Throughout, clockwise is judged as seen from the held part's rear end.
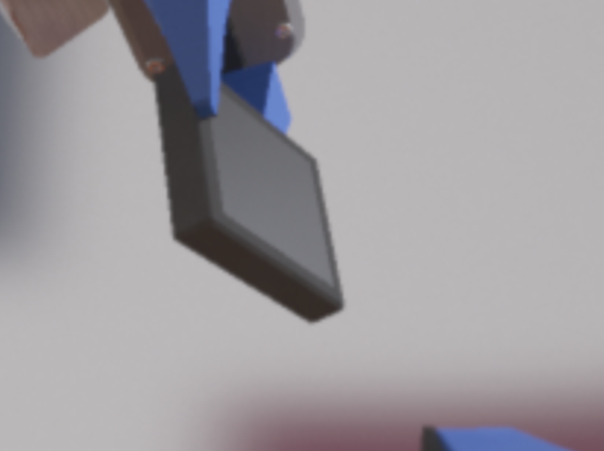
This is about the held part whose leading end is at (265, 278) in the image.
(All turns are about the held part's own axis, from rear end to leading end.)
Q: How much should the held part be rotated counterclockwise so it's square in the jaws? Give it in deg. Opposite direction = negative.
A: 22

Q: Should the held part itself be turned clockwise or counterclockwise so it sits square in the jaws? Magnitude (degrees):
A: counterclockwise, 22°
